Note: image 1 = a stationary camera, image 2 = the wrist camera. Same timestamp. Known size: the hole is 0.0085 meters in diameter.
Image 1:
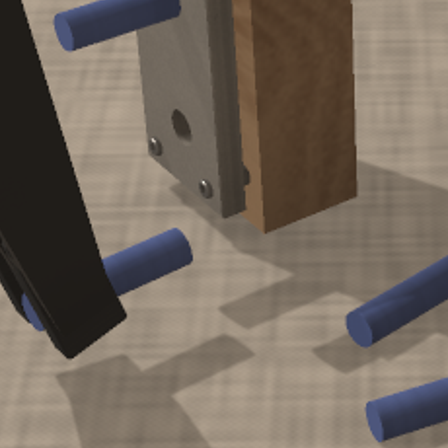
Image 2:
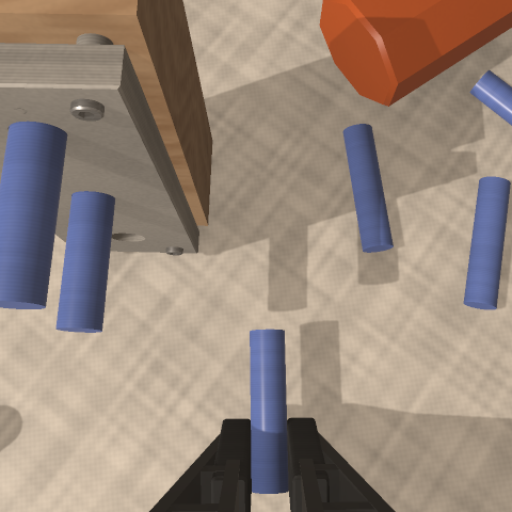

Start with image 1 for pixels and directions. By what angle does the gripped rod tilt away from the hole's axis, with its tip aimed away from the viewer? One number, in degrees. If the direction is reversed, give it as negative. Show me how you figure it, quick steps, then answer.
If it were straight, the gripped rod would be seen about 67° from end-on
It's seen about 66° from end-on
Its back end leans 67 - 66 = 1° toward the viewer, so its tip points away from the viewer
Final answer: 1
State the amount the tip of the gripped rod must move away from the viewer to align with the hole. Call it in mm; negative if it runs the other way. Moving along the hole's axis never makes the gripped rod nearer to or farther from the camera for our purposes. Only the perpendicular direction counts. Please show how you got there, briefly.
Image 1: tip at [181, 246], hole at [181, 127]
Image 2: tip at [267, 330], hole at [127, 237]
Let g be the gap along the axis, d the offset away from image 1's camera, and s the offset downward in image 1
s ≈ 23.8 mm
In image 1 it looks 8.7 mm out along the axis: 0.92 g + 0.4 d - 0.01 s = 8.7
In image 2 it looks 34.3 mm across the axis (right is positive): -0.65 d + 0.76 s = 34.3
Solving: g = 20.6 mm, d = -24.9 mm
Final answer: 24.9
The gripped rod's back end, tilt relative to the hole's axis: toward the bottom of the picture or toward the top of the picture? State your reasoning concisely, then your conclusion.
Tip at [181, 246]
30 mm back along its center line: [54, 302]
If it were straight, that would be at [51, 298]
The difference has a component of 5.5 px toward the bottom of the picture
At about 5.02 px/mm, that's 5.5 / 5.02 = 1.1 mm
Its back end leans asin(1.1 / 30) = 2° that way, so its tip points toward the top of the picture
Final answer: Down
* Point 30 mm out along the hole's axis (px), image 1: [60, 171]
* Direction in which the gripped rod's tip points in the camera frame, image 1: [0.76, -0.37, 0.54]
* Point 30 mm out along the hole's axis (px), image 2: [115, 365]
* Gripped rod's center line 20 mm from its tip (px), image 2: [268, 420]
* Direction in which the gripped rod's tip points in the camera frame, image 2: [-0.01, -0.96, 0.29]
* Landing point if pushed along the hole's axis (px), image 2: [269, 245]
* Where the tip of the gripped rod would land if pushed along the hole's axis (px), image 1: [266, 212]
